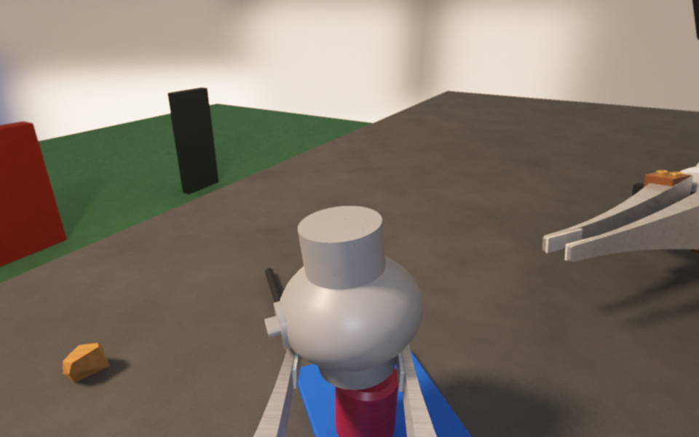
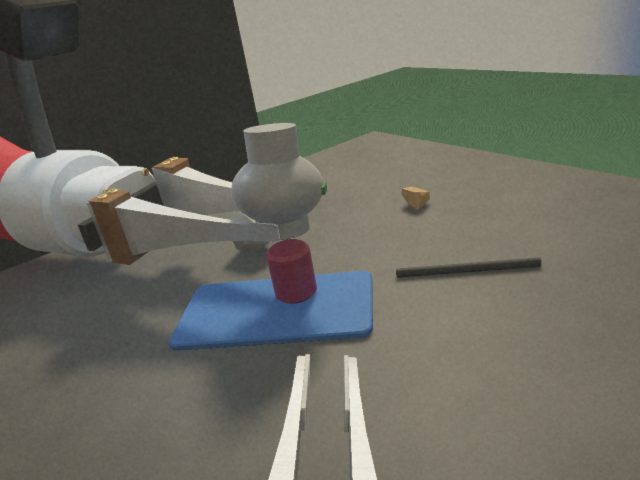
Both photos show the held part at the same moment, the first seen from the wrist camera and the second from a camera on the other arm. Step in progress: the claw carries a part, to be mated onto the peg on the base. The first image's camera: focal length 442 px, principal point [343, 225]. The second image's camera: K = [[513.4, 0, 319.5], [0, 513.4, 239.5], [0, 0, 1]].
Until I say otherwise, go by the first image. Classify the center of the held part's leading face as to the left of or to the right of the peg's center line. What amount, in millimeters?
3.9 mm left
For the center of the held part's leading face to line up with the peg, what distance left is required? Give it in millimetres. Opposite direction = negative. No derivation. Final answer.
-3.9
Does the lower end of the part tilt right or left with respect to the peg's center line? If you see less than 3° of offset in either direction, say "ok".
Right
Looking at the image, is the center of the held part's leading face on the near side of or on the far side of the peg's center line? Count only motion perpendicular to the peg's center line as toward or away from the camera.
Near side
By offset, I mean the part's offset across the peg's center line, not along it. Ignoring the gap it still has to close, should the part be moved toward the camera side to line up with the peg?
No
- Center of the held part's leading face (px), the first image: [357, 360]
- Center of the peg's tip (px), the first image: [367, 372]
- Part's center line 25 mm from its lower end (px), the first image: [350, 305]
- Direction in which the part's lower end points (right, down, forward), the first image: [0.11, 0.90, 0.42]
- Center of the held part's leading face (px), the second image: [283, 230]
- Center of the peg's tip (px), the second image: [287, 247]
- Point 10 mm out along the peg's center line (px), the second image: [283, 231]
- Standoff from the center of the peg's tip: 8.2 mm
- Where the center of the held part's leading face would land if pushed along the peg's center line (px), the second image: [286, 243]
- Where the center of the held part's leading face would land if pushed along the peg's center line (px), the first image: [356, 377]
